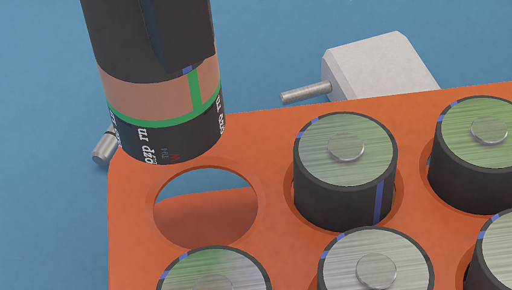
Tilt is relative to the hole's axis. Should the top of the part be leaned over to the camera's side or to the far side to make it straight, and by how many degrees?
To the camera's side, 3.7 degrees.

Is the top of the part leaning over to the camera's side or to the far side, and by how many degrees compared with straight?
To the far side, 3.7 degrees.

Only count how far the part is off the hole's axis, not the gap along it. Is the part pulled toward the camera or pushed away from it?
pushed

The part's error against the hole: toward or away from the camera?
Away

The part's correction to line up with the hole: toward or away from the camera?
Toward

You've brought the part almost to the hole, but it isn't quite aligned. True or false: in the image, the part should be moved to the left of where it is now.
False

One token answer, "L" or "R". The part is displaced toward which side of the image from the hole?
L

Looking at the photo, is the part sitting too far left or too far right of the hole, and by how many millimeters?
Too far left, 5.4 mm
